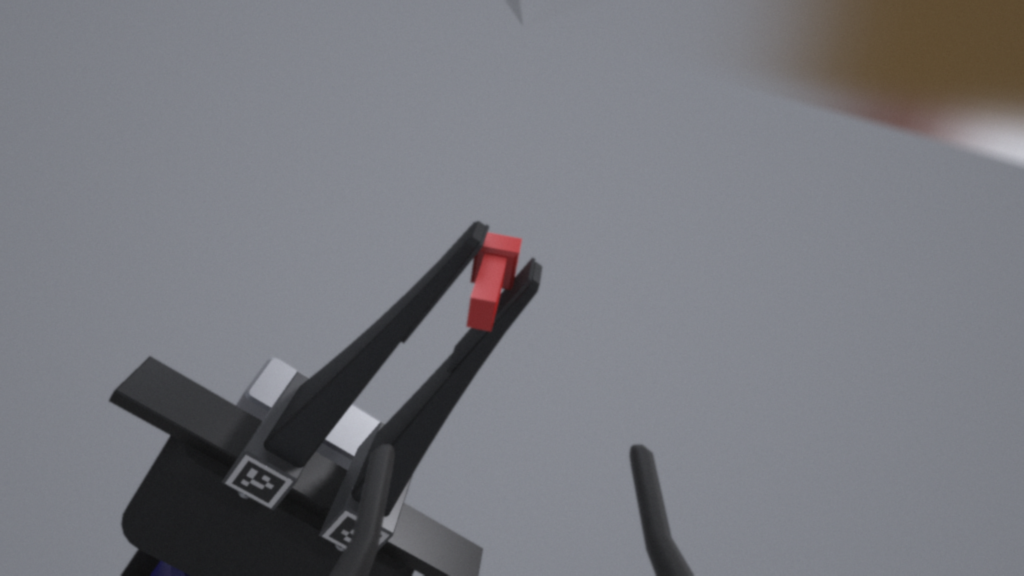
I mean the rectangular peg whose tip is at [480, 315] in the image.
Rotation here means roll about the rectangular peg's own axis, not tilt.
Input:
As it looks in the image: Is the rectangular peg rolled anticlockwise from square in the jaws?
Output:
yes

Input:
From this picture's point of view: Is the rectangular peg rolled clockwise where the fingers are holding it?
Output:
no

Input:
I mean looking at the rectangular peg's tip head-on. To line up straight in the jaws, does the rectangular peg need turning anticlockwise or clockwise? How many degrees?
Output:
27.5° clockwise
